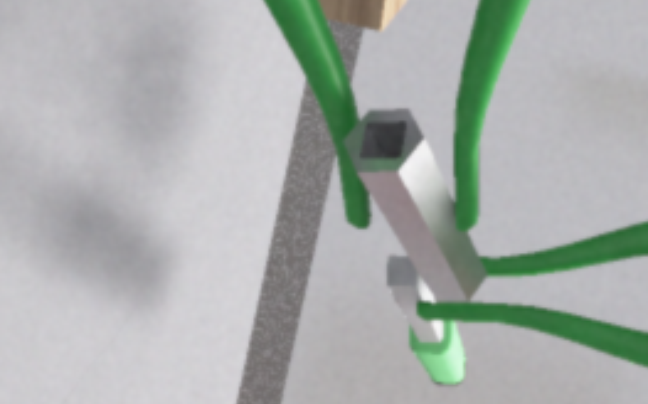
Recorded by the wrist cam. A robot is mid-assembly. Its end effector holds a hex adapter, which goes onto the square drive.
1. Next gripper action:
Swing the hex adapter's tail end 10° right and 13° down in the image, pivoting on its leading end. Roll it 3° counterclockwise, as seen from its tail end. Shift the hex adapter 11 mm left and 2 mm up in the image. Then slide it straight on.
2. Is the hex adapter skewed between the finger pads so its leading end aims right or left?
Right
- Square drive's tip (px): (402, 270)
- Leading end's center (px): (455, 275)
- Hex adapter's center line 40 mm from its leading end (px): (400, 172)
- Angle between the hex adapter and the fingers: 20°
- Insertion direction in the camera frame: [0.02, 0.29, 0.96]
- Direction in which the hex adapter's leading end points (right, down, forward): [0.20, 0.49, 0.85]
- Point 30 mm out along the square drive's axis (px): (384, 233)
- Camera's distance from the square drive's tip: 19.1 cm
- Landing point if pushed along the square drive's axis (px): (456, 280)
